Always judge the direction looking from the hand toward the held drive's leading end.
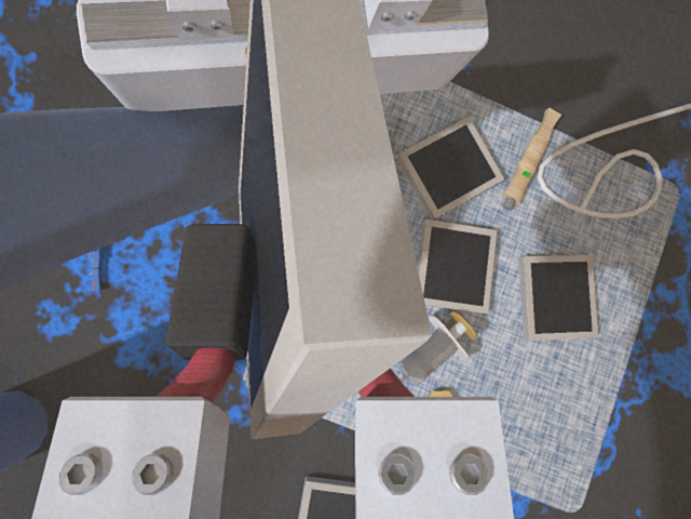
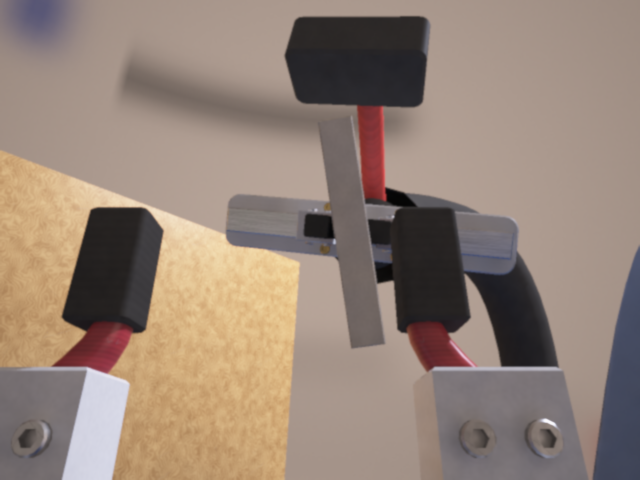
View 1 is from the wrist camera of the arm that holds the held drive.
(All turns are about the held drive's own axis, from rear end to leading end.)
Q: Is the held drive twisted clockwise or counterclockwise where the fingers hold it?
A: Clockwise

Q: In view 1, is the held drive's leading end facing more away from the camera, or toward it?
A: Away

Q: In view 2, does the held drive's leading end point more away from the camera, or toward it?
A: Toward

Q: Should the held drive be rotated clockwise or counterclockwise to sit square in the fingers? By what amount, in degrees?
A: 14.2° counterclockwise
